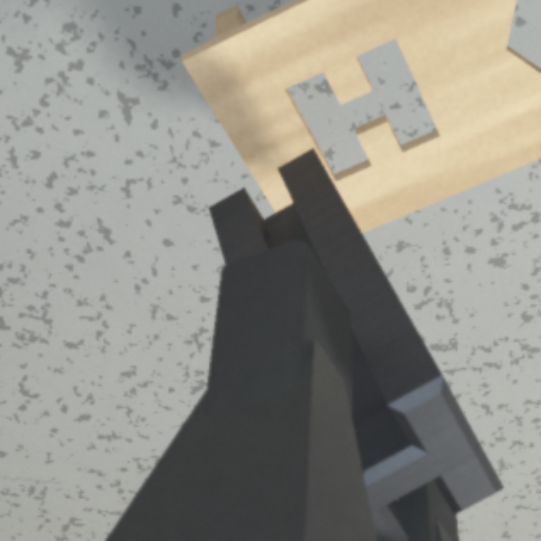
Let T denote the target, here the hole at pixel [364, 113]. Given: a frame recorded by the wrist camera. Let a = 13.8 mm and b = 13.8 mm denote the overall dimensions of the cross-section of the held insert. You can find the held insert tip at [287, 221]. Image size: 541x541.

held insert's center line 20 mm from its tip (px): [323, 304]
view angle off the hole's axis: 29 degrees
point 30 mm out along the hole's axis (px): [391, 267]
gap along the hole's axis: 7.9 mm
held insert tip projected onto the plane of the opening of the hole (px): [285, 184]
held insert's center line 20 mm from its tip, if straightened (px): [293, 331]
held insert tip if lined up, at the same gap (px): [370, 148]
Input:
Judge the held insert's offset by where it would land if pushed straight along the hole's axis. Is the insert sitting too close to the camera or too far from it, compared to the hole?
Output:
Too far
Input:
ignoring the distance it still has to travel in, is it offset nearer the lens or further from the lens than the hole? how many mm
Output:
further from the lens, 8.6 mm
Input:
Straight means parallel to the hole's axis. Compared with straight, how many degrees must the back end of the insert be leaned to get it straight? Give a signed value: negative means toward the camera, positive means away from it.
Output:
+8°
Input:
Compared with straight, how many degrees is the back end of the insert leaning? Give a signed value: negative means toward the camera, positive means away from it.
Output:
-8°
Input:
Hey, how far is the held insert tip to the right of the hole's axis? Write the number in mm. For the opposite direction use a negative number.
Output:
-10.5
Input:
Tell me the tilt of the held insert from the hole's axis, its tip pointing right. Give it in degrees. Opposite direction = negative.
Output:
-10
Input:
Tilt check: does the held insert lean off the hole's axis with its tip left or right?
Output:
left
